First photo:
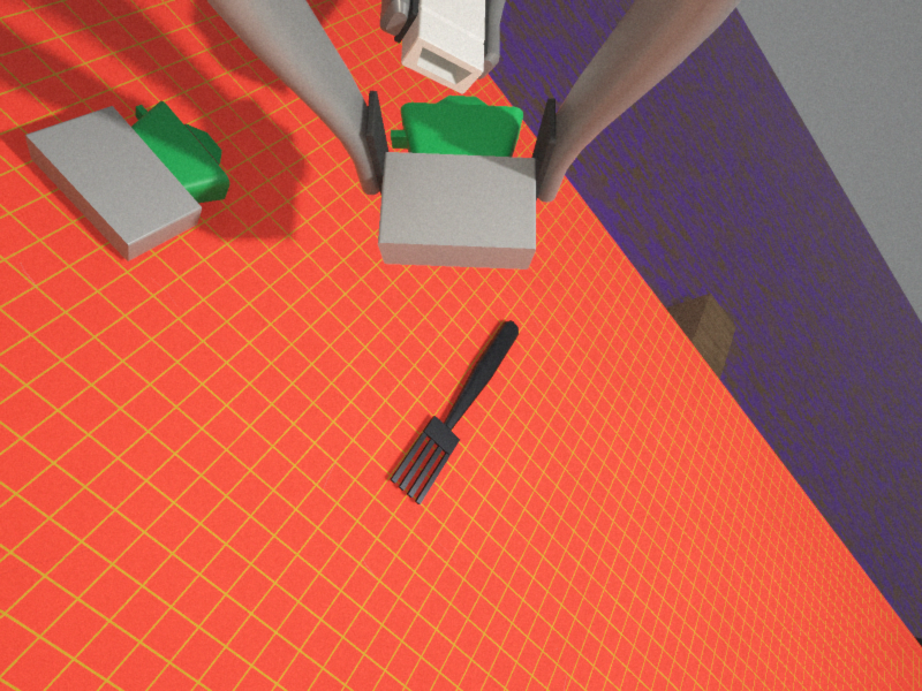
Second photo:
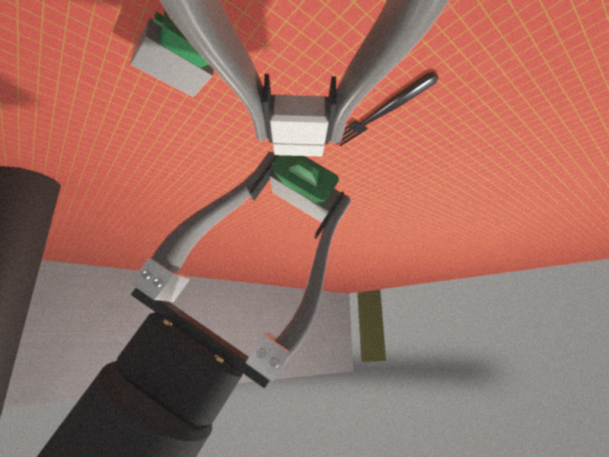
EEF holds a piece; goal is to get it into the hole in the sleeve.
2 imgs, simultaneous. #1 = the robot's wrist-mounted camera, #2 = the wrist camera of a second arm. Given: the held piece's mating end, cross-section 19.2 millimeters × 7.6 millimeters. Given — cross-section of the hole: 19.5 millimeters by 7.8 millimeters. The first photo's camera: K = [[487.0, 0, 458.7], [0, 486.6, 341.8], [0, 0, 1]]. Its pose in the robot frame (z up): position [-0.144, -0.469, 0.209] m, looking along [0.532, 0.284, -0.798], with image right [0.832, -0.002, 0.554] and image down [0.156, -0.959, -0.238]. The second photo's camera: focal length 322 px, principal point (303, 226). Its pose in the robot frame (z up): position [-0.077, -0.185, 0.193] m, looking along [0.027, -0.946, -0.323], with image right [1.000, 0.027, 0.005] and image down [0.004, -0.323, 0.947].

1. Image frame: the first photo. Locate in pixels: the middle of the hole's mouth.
(442, 67)
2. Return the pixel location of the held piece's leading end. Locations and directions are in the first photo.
(462, 99)
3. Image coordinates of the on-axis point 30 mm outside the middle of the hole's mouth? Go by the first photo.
(438, 145)
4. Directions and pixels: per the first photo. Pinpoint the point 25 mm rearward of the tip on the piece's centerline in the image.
(459, 167)
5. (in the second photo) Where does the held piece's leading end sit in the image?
(306, 166)
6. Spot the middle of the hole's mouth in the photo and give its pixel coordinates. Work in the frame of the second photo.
(298, 143)
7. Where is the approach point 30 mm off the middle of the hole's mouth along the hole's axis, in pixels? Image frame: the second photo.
(297, 168)
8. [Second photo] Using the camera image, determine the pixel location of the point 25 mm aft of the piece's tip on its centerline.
(305, 183)
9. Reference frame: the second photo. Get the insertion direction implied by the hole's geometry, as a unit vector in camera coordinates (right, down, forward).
[0.03, -0.26, -0.96]
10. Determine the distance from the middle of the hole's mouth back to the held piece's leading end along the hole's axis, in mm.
14.4
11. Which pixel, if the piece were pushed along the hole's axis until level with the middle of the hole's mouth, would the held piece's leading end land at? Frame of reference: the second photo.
(307, 154)
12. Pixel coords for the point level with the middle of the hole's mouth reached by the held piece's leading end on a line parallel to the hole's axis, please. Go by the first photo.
(463, 63)
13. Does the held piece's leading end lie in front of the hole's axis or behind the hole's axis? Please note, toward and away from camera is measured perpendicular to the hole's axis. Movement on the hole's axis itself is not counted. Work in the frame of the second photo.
In front
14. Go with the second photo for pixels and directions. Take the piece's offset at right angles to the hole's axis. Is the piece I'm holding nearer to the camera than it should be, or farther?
It's nearer than it should be.
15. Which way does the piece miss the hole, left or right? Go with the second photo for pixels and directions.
right
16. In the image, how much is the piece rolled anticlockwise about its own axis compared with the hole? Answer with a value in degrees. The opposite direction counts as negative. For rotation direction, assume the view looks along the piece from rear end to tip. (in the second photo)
31
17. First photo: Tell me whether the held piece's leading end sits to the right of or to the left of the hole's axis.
Right
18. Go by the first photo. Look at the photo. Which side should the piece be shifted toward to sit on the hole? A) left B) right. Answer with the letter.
A
